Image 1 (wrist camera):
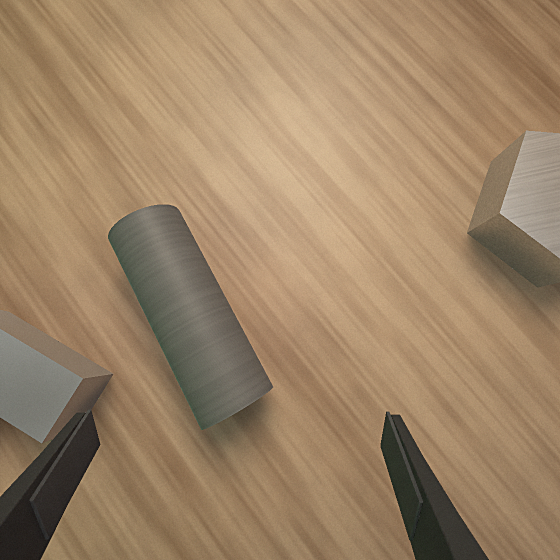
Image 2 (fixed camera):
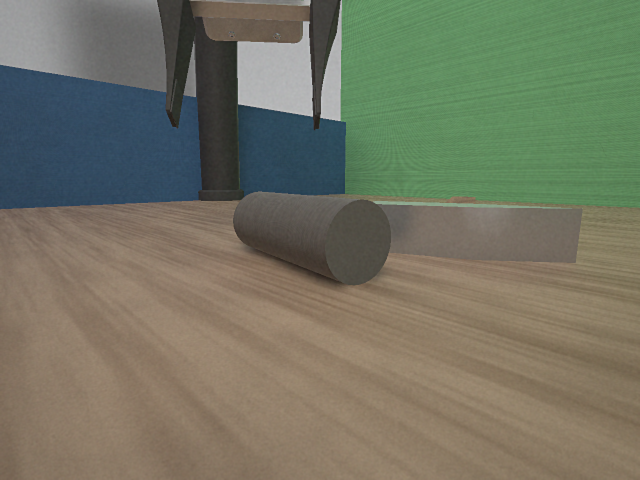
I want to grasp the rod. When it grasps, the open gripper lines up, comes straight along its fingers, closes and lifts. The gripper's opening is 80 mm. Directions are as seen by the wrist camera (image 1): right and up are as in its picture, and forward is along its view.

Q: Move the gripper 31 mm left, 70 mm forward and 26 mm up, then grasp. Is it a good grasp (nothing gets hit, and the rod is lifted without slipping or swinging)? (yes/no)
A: yes
